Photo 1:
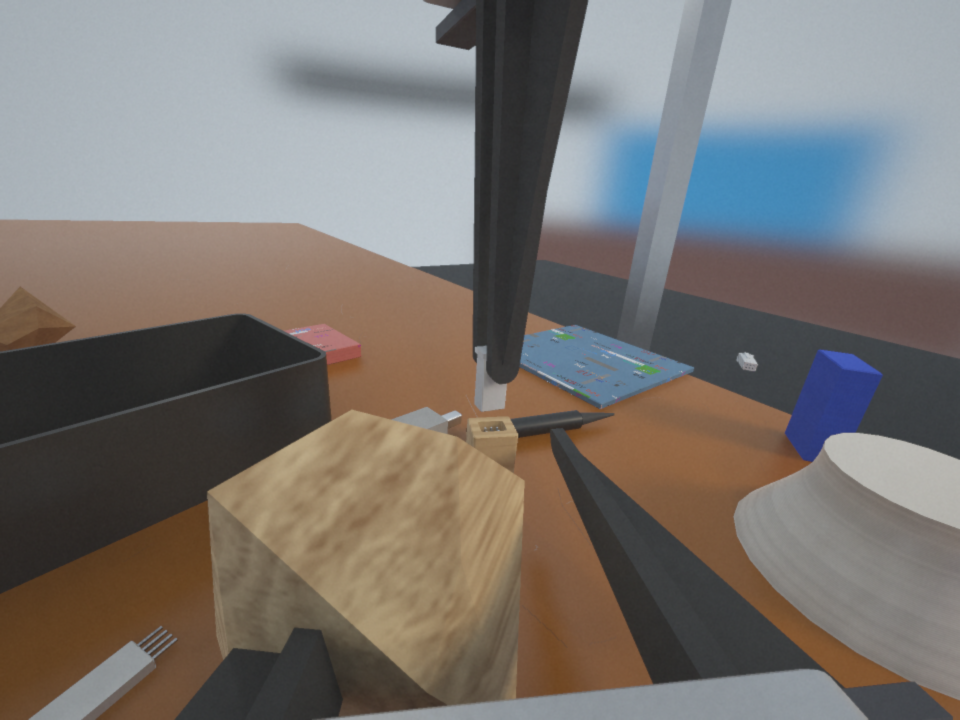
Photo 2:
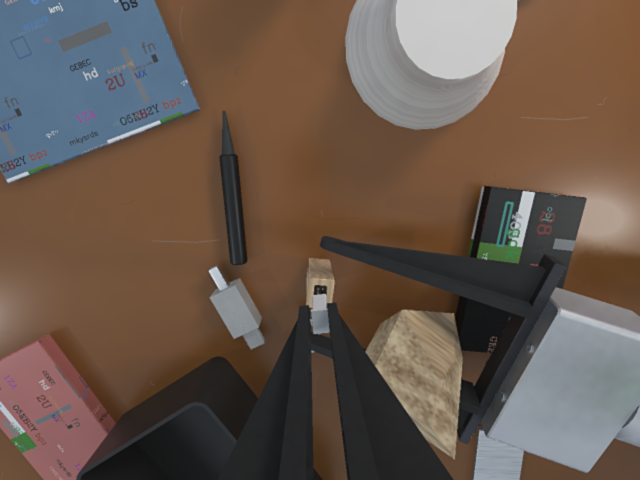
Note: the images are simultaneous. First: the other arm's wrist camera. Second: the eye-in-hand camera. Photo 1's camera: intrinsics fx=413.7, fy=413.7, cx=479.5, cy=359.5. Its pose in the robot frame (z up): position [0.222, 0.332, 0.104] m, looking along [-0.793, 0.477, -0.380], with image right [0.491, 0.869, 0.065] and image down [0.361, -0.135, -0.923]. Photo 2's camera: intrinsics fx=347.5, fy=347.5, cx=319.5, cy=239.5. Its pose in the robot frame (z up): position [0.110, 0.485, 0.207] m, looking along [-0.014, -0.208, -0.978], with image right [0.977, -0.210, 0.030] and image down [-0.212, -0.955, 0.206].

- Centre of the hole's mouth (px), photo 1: (492, 426)
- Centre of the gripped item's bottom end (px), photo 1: (489, 406)
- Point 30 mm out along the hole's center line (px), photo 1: (498, 358)
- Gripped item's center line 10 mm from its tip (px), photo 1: (491, 383)
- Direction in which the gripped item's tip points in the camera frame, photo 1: [-0.06, 0.93, 0.35]
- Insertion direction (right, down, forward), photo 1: [-0.07, 0.92, 0.38]
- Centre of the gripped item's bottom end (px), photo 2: (320, 303)
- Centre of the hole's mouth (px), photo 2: (320, 294)
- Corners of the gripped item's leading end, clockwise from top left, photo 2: (312, 294), (326, 293), (327, 311), (314, 312)
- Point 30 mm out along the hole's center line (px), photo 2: (321, 315)
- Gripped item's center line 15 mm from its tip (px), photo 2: (320, 314)
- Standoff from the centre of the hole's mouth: 9.3 mm
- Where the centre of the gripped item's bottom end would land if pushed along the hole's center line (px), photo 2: (319, 297)
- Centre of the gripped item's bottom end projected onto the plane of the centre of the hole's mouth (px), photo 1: (487, 426)
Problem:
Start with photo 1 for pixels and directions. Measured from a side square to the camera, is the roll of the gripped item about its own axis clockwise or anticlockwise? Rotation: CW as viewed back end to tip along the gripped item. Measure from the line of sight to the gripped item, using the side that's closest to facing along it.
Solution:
Anticlockwise
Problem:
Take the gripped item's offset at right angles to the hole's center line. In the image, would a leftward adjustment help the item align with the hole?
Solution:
No
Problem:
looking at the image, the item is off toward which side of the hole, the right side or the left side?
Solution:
the left side
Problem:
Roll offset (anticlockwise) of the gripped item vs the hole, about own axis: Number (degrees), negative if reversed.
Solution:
+11
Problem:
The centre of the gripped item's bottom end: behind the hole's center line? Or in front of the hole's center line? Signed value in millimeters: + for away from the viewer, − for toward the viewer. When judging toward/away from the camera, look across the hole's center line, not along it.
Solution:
-0.5
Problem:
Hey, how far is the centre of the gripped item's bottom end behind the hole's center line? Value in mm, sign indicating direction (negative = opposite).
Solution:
-0.5
